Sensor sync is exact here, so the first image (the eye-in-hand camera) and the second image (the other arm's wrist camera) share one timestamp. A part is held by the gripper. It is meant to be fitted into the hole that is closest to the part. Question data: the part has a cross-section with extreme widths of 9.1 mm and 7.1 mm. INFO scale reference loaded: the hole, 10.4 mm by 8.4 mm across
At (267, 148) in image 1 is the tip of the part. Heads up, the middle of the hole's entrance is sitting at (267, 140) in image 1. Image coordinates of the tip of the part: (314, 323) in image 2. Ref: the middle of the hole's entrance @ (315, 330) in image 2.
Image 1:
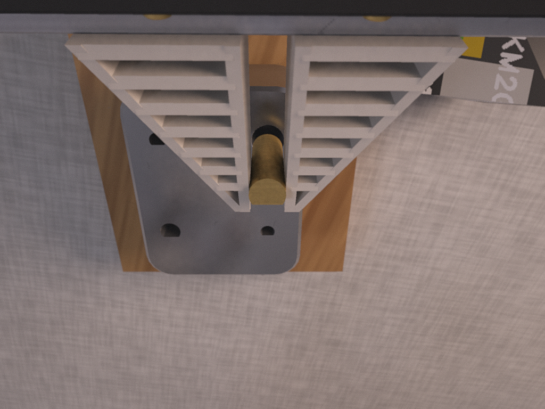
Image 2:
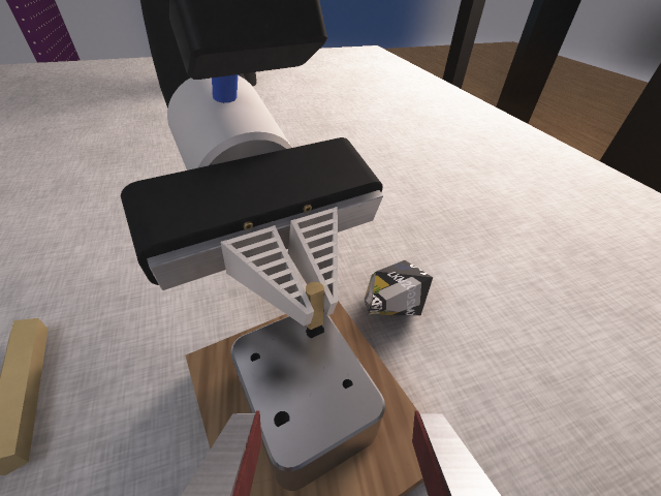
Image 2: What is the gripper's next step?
It's lined up and straight, so slide it straight in.
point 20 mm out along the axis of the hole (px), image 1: (267, 168)
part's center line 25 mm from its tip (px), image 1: (267, 188)
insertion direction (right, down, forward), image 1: [-0.01, -0.51, 0.86]
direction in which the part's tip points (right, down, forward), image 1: [-0.01, -0.51, 0.86]
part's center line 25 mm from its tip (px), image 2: (314, 293)
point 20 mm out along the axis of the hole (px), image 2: (315, 308)
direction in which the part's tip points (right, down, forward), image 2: [-0.03, 0.73, 0.68]
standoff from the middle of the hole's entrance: 7 mm
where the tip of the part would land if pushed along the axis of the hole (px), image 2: (314, 330)
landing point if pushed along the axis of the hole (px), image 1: (267, 140)
